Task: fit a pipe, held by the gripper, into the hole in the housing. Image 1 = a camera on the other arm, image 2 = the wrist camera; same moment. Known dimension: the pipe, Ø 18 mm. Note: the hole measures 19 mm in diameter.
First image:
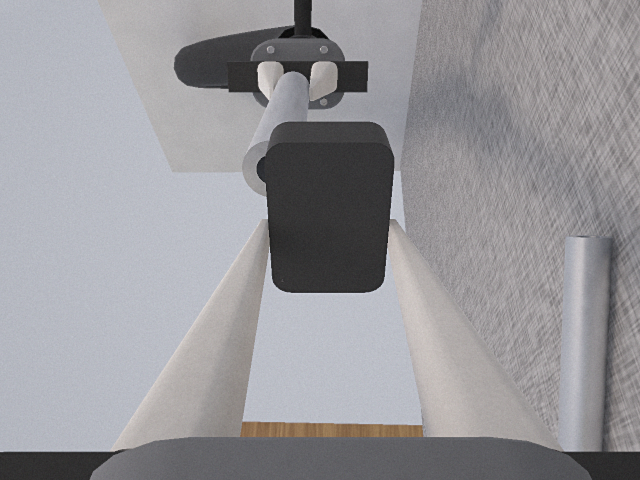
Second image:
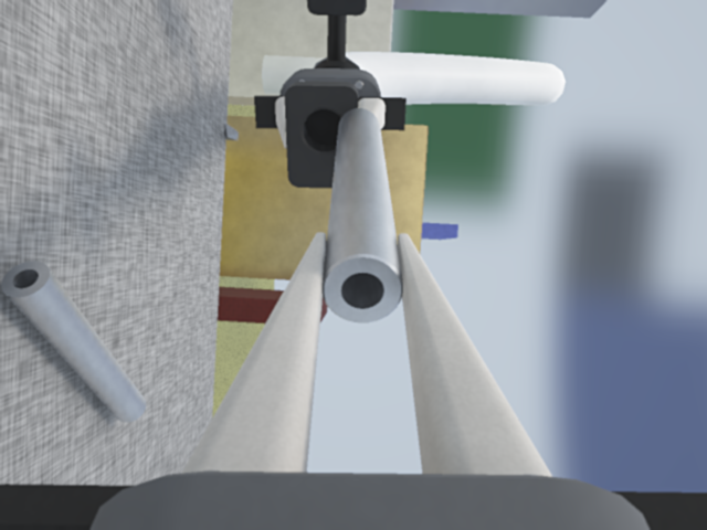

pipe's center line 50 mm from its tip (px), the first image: (283,127)

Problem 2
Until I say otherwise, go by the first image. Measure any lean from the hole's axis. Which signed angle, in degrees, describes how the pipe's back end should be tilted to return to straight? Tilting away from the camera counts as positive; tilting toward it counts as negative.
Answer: -4°

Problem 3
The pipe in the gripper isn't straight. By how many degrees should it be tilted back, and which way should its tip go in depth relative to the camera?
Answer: 4°, tip away from the camera
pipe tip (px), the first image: (272,169)
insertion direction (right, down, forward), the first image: [0.00, 0.52, -0.85]
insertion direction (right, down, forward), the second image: [0.00, -0.43, 0.90]
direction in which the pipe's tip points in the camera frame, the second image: [0.00, -0.50, 0.87]
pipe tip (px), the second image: (359,129)
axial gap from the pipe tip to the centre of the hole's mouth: 6 mm
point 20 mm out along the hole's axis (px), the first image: (323,160)
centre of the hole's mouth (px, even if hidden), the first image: (324,186)
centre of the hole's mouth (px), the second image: (324,131)
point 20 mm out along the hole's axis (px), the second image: (321,141)
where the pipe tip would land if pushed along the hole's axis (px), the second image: (359,126)

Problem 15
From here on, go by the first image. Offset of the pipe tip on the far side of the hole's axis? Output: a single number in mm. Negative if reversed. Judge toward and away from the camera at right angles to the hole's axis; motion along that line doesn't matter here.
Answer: -1
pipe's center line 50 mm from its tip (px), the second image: (360,167)
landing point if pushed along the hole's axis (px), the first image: (270,178)
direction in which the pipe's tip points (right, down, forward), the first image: [0.00, 0.47, -0.89]
